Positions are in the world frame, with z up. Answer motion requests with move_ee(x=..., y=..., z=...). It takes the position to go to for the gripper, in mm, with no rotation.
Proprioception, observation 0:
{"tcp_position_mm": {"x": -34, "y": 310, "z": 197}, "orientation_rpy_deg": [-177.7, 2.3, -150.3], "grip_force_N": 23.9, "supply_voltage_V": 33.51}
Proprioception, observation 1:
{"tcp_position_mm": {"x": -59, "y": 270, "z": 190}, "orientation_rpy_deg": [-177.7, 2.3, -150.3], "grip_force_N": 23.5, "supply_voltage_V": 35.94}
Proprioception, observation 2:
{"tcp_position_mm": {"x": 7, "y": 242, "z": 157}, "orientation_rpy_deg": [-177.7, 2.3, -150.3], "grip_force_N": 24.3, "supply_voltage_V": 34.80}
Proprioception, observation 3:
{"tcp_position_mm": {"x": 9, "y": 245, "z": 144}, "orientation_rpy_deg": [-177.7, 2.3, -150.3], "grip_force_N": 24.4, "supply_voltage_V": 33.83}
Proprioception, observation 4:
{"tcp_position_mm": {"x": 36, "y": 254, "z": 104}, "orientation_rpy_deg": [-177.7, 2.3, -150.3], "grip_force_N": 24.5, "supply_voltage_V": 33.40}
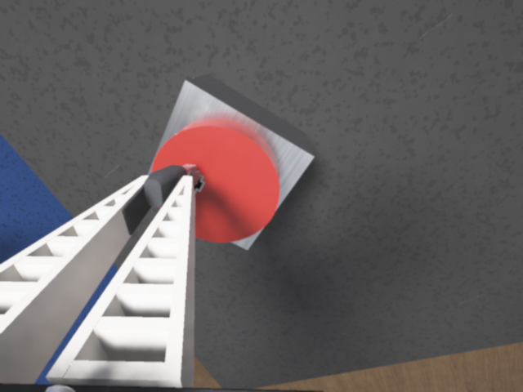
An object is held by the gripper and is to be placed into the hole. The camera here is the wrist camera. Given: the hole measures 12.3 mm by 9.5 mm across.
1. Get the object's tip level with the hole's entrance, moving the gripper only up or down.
move_ee(x=36, y=254, z=100)

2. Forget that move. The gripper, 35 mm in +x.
move_ee(x=71, y=254, z=104)

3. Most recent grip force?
24.5 N

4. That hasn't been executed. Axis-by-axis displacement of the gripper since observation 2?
{"x": 29, "y": 12, "z": -53}
